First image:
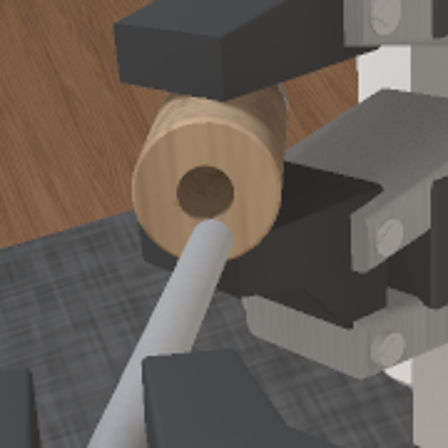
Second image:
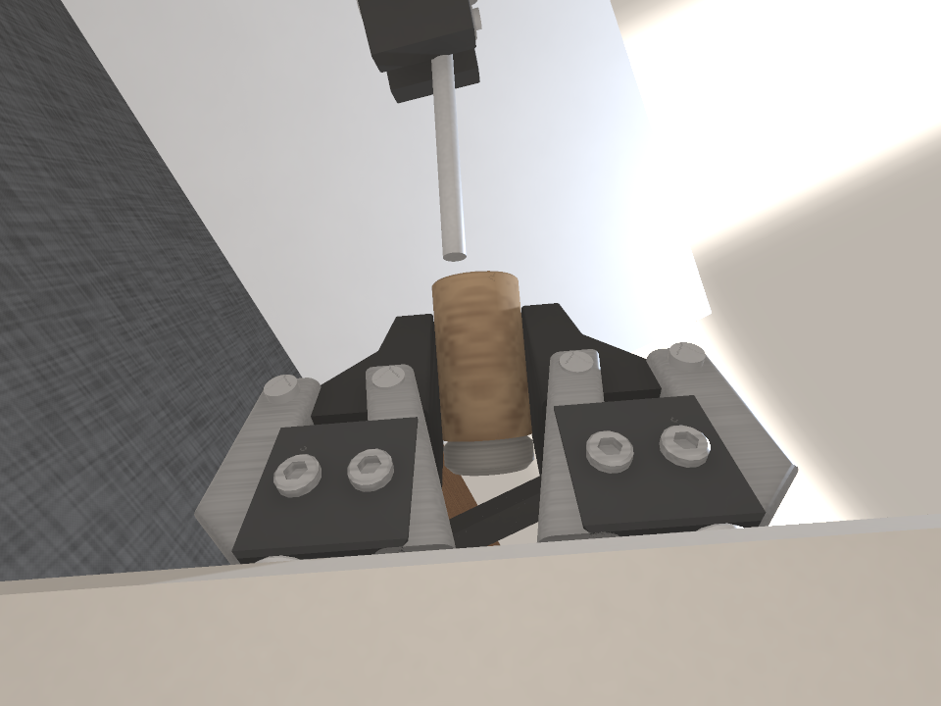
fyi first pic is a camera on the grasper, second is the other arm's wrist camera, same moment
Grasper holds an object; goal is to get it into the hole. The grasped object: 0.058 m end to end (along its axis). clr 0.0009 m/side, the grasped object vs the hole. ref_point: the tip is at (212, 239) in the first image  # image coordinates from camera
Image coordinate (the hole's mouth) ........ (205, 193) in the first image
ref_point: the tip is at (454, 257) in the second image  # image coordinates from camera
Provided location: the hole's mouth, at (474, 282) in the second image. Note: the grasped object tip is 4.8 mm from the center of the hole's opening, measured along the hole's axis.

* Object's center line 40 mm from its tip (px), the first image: (126, 432)
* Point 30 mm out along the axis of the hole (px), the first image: (176, 312)
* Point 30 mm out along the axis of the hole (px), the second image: (462, 127)
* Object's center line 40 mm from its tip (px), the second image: (442, 66)
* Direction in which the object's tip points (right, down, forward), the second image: [0.07, 0.98, -0.18]
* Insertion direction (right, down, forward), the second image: [0.08, 0.99, -0.10]
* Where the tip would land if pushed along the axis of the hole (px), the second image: (456, 283)
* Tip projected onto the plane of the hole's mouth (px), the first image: (215, 223)
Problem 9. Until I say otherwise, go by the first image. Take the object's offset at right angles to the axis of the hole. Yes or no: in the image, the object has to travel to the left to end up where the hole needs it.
Yes
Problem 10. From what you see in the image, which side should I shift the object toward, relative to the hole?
The left
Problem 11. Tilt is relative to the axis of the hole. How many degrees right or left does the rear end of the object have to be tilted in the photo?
5° right.
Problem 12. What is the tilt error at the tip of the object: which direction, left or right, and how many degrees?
Right, 5°
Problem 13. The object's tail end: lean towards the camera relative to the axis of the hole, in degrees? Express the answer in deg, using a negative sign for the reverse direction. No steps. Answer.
-1
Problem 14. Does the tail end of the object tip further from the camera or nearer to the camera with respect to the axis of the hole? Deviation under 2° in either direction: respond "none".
none
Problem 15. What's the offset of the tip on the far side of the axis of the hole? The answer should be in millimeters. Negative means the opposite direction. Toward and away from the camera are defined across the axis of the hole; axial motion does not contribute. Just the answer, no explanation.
2.9
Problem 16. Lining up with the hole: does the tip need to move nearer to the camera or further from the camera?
Nearer
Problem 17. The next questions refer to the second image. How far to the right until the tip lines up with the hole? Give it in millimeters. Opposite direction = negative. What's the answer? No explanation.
3.3
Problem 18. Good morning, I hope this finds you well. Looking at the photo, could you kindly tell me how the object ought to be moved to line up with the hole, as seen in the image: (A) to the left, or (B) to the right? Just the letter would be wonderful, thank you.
B
